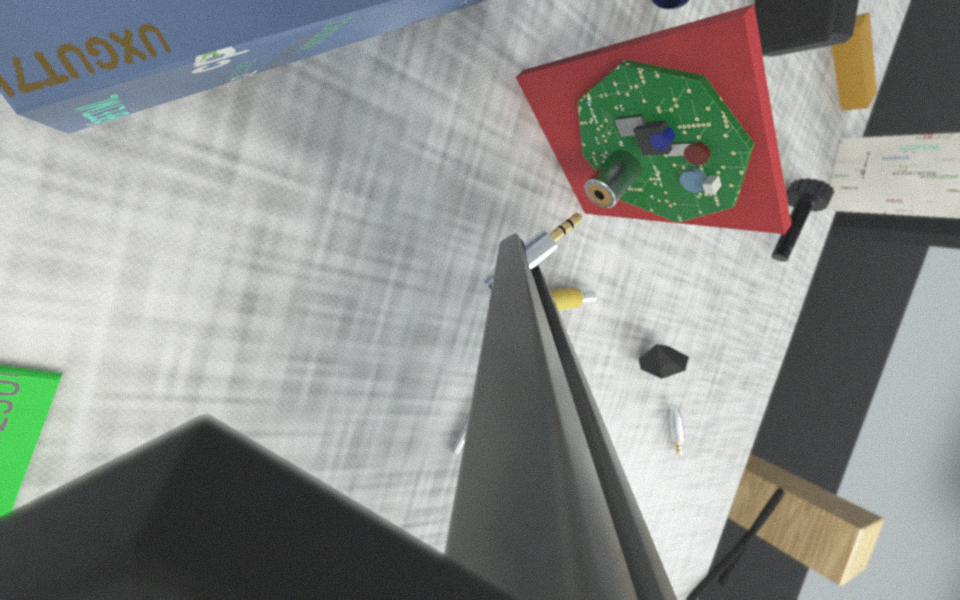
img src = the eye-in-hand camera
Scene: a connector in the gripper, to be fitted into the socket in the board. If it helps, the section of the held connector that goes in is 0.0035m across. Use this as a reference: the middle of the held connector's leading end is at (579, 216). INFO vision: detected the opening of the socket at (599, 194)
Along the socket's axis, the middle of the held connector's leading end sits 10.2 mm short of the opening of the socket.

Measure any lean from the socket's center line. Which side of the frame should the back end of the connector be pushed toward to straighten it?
Right
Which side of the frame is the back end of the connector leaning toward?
Left
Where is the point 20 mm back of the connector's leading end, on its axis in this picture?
(533, 252)
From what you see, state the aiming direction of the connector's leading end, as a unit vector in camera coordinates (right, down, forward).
[0.76, -0.60, 0.26]
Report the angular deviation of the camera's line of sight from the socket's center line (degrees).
56.2
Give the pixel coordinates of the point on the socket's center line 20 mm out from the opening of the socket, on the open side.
(561, 237)
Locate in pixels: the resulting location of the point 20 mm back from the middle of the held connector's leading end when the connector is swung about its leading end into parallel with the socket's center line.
(540, 260)
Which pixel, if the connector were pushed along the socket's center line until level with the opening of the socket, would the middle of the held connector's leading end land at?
(598, 195)
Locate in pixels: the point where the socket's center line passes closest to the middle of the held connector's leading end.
(580, 216)
